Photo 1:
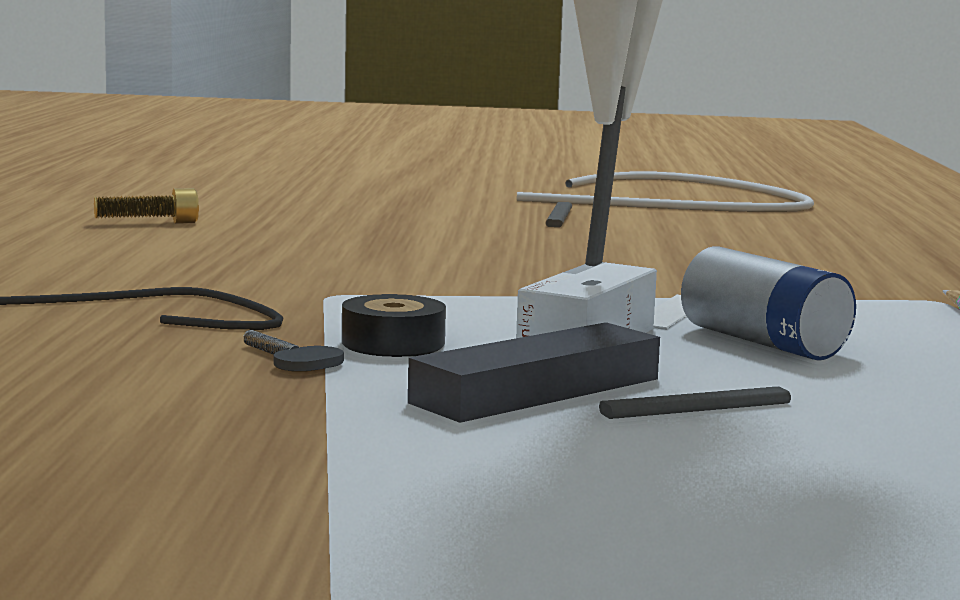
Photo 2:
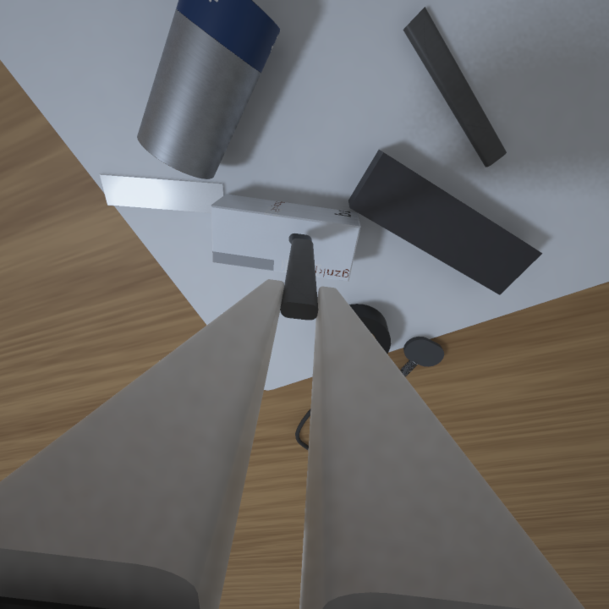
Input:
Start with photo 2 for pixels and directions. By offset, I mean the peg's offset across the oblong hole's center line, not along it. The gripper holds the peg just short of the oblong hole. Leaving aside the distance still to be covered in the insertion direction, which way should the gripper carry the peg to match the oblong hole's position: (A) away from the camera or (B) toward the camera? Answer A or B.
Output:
A
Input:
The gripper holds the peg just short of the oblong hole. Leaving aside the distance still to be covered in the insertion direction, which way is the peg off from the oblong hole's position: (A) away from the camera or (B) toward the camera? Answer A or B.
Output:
B
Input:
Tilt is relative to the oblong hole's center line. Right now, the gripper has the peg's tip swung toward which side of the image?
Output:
Left
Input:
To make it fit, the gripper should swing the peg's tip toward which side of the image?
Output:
Right
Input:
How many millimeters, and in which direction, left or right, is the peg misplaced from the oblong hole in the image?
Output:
1.4 mm, right
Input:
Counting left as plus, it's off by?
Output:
-1.4 mm
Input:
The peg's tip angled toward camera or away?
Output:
away
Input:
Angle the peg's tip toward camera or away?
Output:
toward
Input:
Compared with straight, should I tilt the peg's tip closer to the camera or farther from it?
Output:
Closer to the camera.
